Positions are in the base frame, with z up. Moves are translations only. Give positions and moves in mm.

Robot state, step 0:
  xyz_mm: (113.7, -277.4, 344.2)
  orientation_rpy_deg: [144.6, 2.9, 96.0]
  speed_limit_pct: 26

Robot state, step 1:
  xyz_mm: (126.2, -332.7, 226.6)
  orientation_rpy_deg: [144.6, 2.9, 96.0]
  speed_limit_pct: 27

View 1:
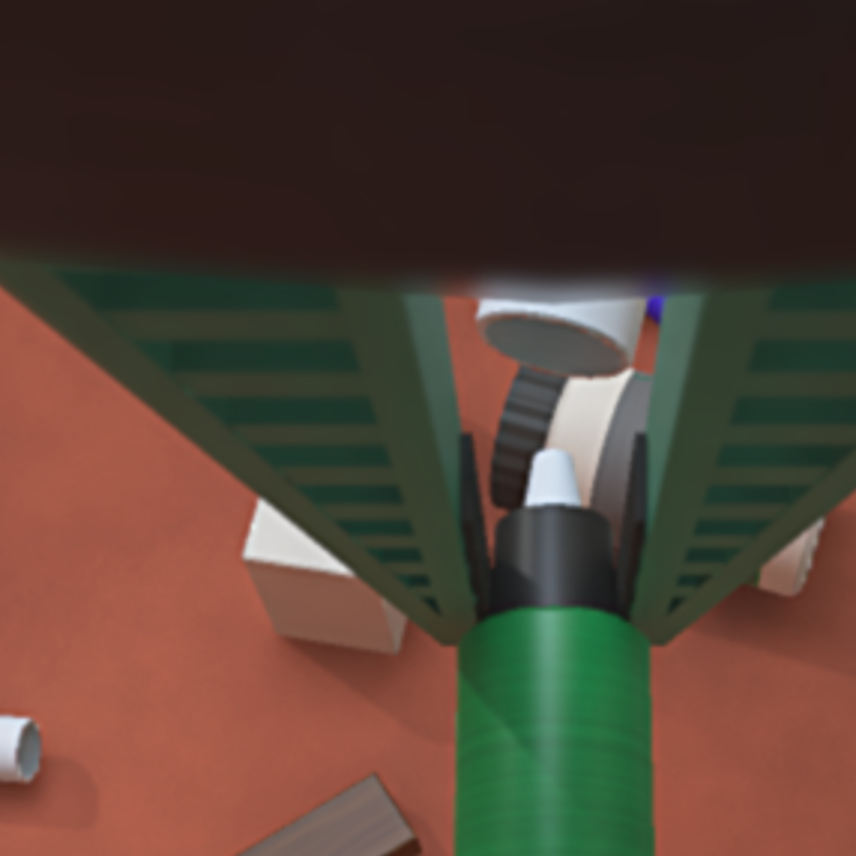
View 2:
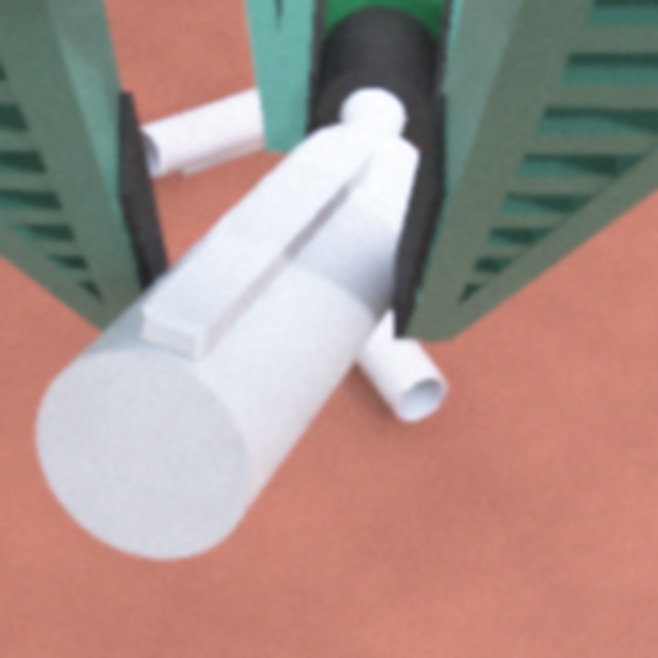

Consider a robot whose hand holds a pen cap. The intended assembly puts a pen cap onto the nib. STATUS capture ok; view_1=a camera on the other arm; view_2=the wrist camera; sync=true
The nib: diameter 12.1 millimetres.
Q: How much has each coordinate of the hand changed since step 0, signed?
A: (12.5, -55.3, -117.6)
